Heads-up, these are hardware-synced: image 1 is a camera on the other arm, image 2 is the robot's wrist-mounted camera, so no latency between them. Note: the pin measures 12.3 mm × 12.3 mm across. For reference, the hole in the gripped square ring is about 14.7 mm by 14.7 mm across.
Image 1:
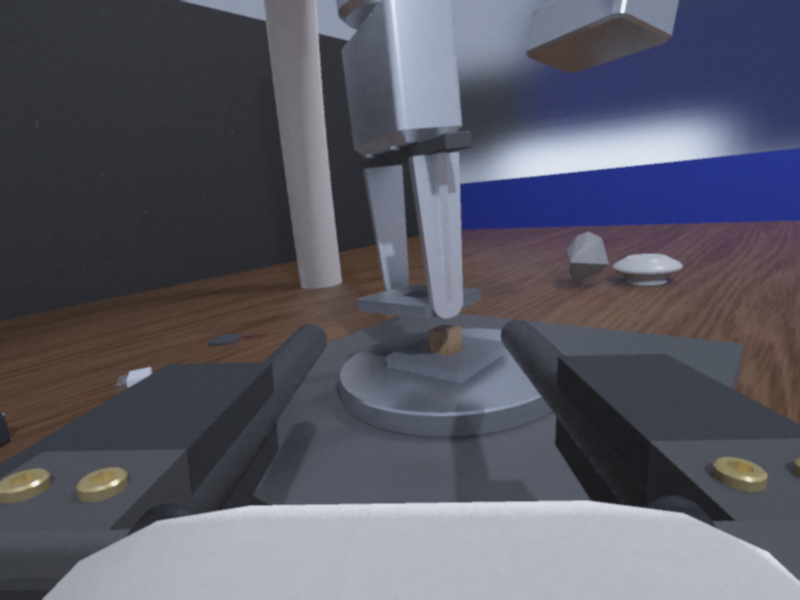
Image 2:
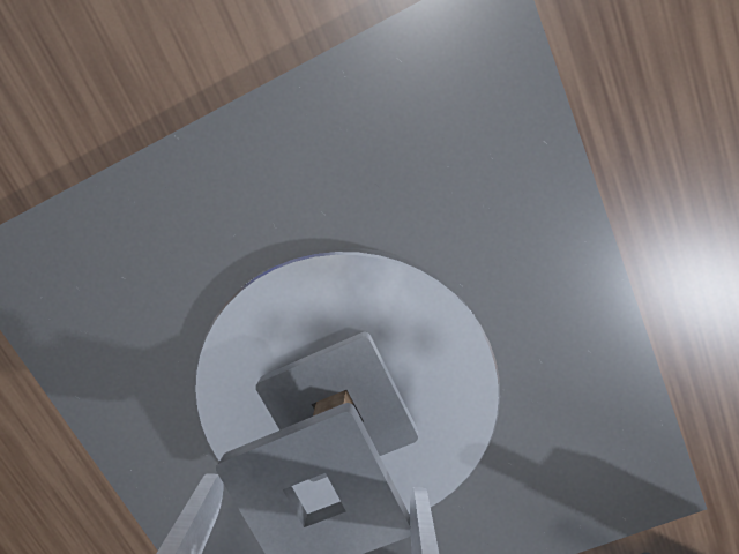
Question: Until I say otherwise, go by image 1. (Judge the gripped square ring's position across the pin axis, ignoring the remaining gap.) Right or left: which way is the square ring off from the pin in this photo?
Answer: It's off to the left.
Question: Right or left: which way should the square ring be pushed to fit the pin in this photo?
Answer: It should be pushed to the right.
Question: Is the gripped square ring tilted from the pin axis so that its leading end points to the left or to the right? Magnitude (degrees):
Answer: 2° left
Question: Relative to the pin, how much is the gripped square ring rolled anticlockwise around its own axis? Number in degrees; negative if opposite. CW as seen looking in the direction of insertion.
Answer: 0
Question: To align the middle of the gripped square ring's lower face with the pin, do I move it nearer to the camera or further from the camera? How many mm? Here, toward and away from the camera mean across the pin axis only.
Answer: 1.5 mm further
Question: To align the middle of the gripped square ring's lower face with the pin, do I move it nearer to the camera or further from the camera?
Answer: Further
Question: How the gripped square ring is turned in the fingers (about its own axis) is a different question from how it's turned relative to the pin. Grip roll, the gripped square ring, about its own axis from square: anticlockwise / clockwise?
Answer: Anticlockwise
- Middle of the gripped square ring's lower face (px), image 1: [419, 305]
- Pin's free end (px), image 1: [444, 328]
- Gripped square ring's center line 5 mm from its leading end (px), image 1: [419, 295]
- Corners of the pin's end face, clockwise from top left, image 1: [428, 330], [441, 324], [461, 326], [448, 333]
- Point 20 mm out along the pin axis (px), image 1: [441, 291]
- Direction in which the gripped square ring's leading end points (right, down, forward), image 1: [0.06, 0.98, 0.18]
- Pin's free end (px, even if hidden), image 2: [334, 431]
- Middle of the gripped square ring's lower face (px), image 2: [317, 487]
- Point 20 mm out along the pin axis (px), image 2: [327, 470]
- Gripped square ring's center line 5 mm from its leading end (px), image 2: [314, 498]
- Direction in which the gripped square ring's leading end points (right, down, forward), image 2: [0.04, -0.20, 0.98]
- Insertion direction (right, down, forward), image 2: [0.02, -0.24, 0.97]
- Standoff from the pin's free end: 13.9 mm
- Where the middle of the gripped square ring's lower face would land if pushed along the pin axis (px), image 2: [323, 459]
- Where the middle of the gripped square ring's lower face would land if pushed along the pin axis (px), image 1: [421, 331]
